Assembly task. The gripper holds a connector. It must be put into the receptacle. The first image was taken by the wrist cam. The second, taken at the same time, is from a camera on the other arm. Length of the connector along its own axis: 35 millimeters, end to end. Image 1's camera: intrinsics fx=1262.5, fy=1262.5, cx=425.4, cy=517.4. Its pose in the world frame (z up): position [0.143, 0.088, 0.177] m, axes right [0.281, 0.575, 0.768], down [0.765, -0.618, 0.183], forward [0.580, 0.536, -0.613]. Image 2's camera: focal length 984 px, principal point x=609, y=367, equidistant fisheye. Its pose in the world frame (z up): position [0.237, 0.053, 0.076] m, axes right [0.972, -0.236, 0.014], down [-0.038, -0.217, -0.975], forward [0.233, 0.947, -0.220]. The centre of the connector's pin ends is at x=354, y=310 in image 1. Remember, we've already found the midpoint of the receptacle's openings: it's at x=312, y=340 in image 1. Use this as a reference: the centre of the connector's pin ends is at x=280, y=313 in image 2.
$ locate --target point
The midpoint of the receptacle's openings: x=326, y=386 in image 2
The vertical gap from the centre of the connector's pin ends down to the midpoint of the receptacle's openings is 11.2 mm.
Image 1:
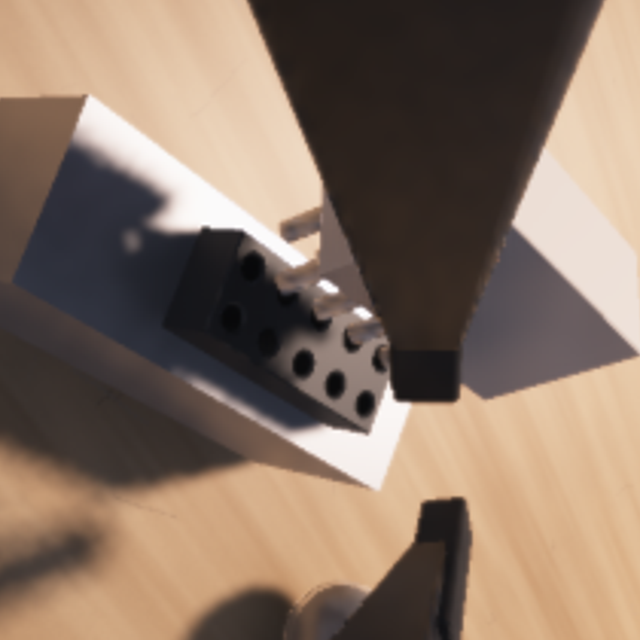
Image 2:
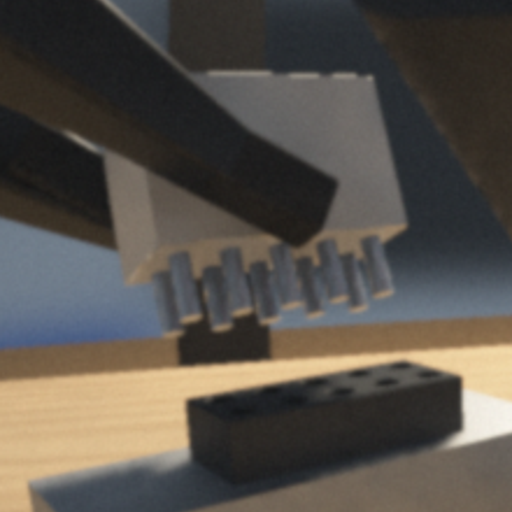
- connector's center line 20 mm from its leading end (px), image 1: x=473, y=268
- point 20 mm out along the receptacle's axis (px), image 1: x=412, y=353
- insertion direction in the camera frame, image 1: [-0.77, -0.18, 0.61]
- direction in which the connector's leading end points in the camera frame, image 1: [-0.84, 0.20, 0.50]
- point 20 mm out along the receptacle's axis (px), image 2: x=320, y=253
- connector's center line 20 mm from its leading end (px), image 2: x=254, y=188
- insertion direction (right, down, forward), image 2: [-0.01, 0.98, 0.22]
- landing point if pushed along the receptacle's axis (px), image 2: x=284, y=387
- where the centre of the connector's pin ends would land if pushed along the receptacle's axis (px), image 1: x=299, y=303
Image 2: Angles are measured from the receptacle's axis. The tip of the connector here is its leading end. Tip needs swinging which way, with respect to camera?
Away from the camera.
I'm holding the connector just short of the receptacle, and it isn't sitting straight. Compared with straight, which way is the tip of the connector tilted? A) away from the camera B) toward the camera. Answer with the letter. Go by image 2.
B
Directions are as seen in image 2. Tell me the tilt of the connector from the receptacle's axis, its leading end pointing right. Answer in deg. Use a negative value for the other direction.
11
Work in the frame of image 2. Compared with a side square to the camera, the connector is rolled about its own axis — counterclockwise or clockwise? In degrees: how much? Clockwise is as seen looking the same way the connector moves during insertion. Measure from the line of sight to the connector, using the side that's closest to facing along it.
27 degrees counterclockwise
